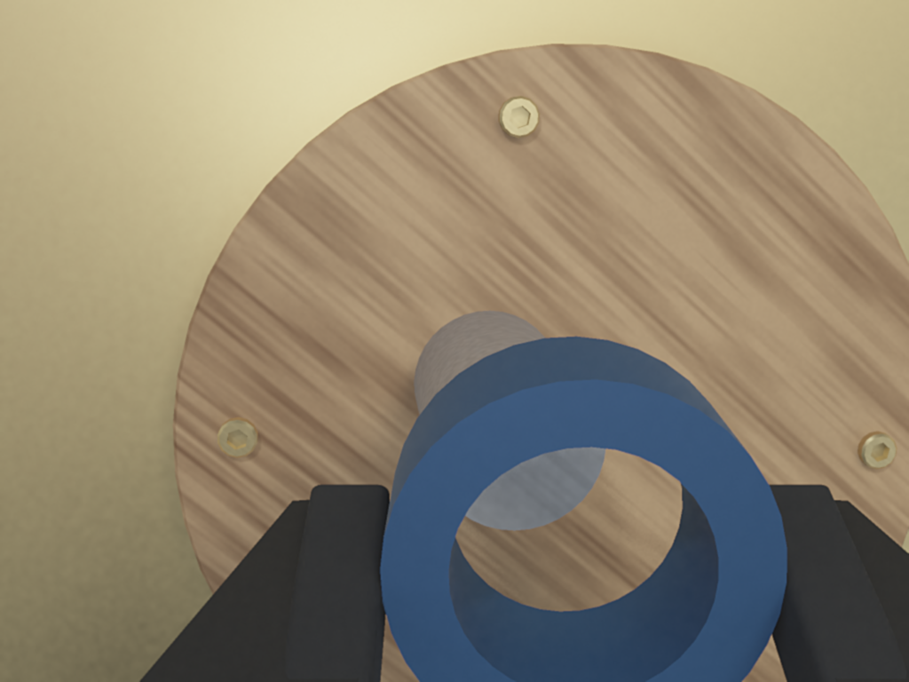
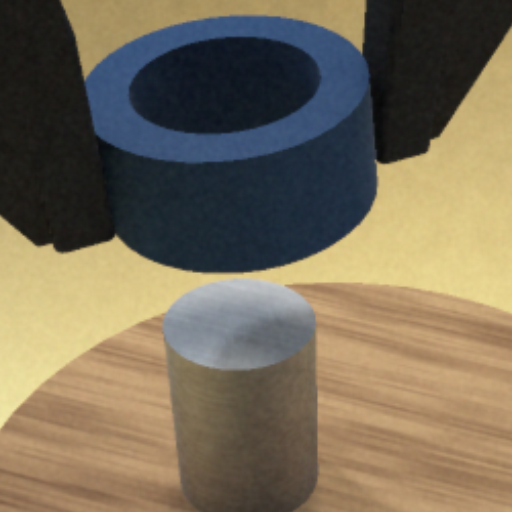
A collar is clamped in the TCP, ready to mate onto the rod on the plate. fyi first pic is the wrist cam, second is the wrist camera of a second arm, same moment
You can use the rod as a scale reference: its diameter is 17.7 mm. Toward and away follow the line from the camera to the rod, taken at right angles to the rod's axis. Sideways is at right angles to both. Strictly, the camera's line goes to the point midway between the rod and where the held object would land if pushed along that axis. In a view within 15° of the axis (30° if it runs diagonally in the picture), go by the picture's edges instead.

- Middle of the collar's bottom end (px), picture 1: (566,505)
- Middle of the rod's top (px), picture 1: (518,446)
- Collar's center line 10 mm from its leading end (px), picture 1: (578,556)
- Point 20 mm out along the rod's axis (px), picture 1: (556,523)
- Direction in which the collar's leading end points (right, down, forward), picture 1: [0.00, -0.23, 0.97]
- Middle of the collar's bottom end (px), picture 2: (243,192)
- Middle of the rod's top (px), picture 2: (240,322)
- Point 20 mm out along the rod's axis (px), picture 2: (230,172)
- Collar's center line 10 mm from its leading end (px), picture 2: (230,111)
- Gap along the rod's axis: 1.70 cm
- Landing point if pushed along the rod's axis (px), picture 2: (250,318)
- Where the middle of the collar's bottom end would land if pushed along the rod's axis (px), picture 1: (532,442)

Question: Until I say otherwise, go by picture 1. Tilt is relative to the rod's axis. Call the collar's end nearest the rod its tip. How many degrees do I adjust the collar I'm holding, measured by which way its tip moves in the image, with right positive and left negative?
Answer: -6°
